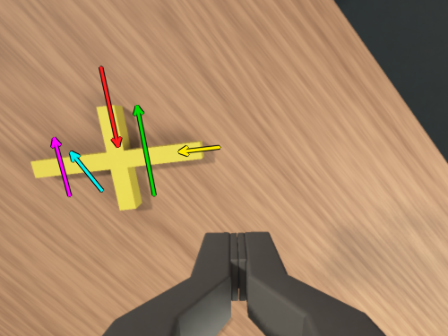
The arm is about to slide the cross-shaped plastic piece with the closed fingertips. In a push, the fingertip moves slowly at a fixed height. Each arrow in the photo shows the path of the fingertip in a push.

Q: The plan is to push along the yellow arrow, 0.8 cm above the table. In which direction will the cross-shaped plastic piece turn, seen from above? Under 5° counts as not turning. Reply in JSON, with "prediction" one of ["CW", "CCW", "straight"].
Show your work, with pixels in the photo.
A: The push goes from (219, 147) to (179, 151).
In the photo, it goes mostly left.
The center of mass is at (121, 158).
The push's line passes through the center of mass.
Pushing left, through the center of mass, slides it with almost no turn.
Answer: {"prediction": "straight"}
